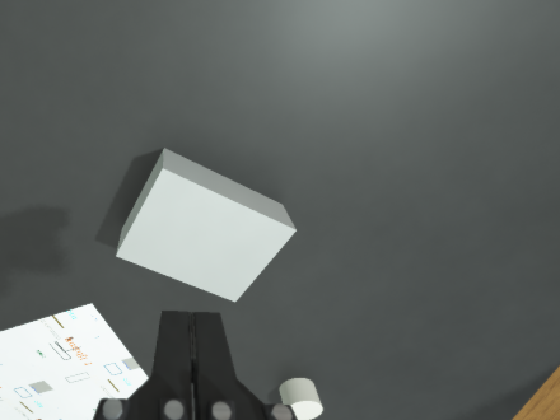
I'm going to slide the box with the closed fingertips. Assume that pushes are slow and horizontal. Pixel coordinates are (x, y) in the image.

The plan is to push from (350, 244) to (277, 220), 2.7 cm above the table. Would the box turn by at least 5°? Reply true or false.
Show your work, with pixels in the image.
In the image, it goes mostly left.
The center of mass is at (201, 229). Projected to the push's height, it's at (203, 238).
The push's line passes above the center of mass.
Pushing left, above the center of mass, turns it counterclockwise.
Answer: true
